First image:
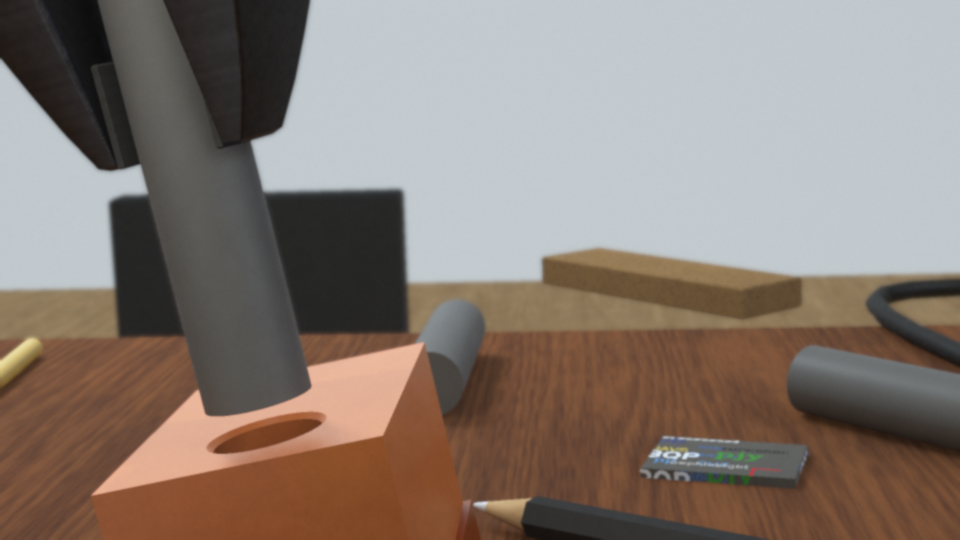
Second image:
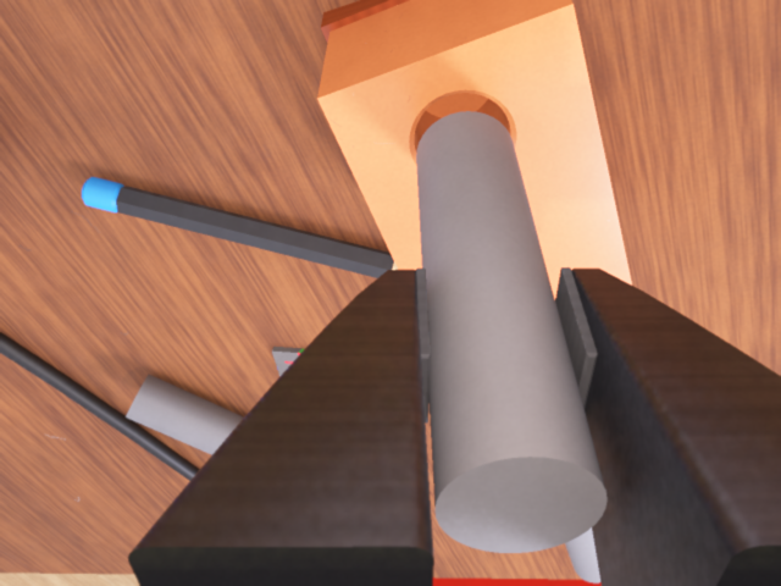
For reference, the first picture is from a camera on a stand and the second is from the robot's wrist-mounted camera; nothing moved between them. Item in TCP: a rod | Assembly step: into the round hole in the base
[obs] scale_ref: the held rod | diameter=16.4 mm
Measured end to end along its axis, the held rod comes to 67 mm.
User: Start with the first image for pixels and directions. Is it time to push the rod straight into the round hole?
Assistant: Yes. It's lined up and straight, so push it straight in.
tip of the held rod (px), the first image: (258, 398)
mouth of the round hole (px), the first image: (266, 432)
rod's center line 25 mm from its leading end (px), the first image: (217, 237)
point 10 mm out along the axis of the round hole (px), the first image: (250, 369)
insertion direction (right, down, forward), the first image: [0.22, 0.96, 0.15]
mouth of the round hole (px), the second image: (462, 141)
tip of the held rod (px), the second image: (465, 156)
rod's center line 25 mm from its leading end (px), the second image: (479, 246)
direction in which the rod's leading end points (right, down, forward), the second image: [0.00, -0.66, 0.76]
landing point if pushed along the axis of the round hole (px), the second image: (462, 141)
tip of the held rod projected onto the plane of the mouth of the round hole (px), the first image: (267, 431)
